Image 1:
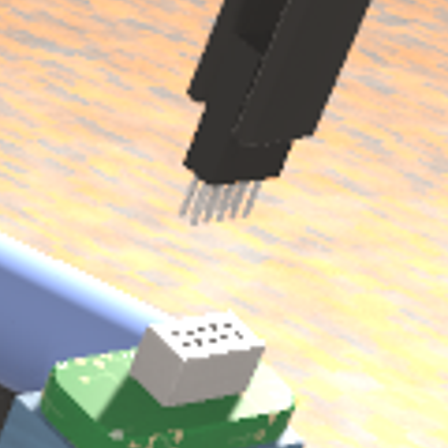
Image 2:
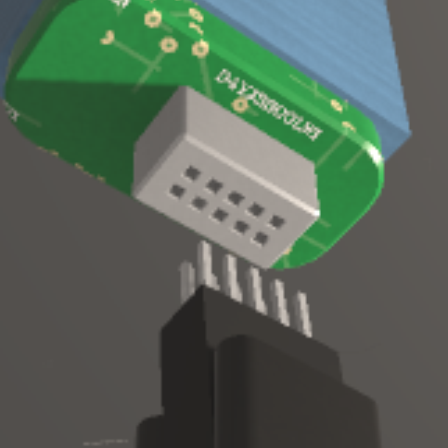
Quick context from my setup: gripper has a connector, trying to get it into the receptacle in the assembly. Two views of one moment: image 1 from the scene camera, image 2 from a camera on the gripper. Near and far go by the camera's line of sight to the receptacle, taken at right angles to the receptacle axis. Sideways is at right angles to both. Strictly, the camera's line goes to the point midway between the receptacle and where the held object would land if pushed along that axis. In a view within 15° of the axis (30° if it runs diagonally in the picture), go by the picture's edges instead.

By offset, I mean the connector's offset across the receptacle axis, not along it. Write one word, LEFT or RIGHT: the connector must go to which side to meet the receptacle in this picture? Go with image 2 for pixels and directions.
LEFT
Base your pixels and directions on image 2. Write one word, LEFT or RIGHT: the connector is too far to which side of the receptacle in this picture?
RIGHT
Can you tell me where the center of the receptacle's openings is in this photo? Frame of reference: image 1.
x=207, y=334
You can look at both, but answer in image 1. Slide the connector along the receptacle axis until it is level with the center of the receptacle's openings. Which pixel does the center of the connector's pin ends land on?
x=172, y=315
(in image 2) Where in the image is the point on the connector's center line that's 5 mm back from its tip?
x=247, y=320
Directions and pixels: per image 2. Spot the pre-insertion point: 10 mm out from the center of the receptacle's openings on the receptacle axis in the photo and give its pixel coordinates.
x=229, y=275
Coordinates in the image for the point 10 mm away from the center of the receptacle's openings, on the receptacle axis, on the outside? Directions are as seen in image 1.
x=231, y=277
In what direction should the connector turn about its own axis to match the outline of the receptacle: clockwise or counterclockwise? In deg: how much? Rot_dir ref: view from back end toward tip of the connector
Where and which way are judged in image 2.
0.0°
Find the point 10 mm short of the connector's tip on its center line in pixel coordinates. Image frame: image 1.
x=236, y=156
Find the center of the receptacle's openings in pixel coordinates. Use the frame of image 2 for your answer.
x=226, y=207
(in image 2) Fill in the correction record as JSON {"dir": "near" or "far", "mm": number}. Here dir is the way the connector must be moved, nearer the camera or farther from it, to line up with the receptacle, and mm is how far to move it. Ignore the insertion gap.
{"dir": "far", "mm": 6}
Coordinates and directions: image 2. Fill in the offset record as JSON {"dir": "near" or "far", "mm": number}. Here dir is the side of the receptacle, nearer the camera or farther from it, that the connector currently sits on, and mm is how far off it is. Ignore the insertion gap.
{"dir": "near", "mm": 6}
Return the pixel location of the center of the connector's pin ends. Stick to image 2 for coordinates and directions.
x=243, y=280
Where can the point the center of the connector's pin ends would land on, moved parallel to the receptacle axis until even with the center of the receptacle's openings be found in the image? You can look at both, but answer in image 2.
x=238, y=158
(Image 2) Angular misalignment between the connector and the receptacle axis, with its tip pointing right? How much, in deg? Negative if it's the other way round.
-2.3
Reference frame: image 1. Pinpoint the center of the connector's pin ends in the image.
x=212, y=216
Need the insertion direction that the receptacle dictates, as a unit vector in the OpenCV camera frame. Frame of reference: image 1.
[-0.23, 0.77, 0.60]
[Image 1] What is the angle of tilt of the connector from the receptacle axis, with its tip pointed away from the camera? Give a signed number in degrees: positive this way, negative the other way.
-2.3
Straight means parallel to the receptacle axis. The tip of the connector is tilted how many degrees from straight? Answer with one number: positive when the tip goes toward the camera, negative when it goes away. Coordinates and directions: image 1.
+2.3°
